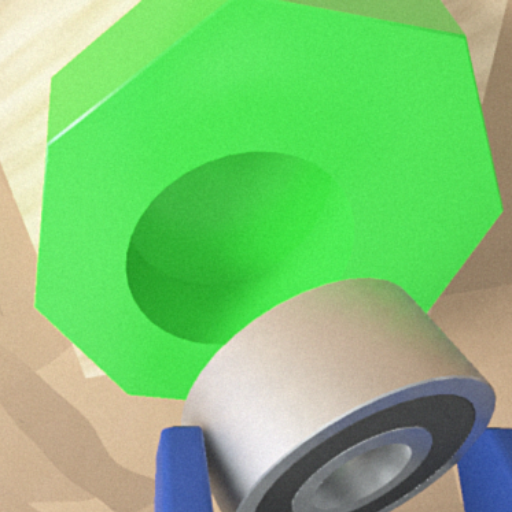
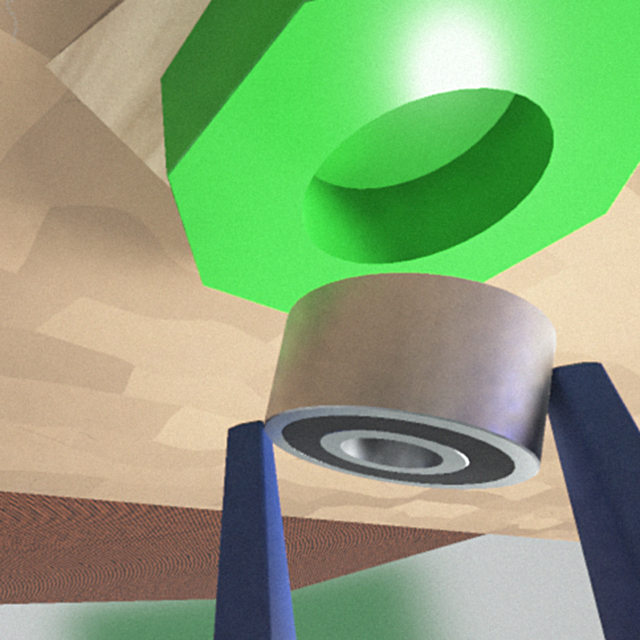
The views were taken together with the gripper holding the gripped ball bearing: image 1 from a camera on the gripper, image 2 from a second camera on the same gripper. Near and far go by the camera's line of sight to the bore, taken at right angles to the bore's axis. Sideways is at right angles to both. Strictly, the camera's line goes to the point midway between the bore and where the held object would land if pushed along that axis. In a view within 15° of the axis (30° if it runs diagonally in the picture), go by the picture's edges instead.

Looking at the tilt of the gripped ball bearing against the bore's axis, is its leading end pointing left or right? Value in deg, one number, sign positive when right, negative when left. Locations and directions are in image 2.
18
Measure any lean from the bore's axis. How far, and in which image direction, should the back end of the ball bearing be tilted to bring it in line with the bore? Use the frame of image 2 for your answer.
18° to the right
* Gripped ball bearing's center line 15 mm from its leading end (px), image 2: [397, 416]
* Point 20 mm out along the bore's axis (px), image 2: [439, 278]
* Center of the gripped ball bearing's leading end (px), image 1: [297, 384]
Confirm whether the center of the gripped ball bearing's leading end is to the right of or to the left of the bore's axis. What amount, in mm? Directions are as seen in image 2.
6.9 mm left
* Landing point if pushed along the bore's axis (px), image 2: [382, 196]
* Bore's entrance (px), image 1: [237, 262]
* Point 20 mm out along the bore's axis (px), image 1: [250, 329]
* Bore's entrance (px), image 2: [420, 192]
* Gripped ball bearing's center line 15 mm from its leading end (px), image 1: [339, 446]
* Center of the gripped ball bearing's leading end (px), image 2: [410, 339]
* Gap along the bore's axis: 32.2 mm
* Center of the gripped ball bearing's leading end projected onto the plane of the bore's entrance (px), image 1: [269, 269]
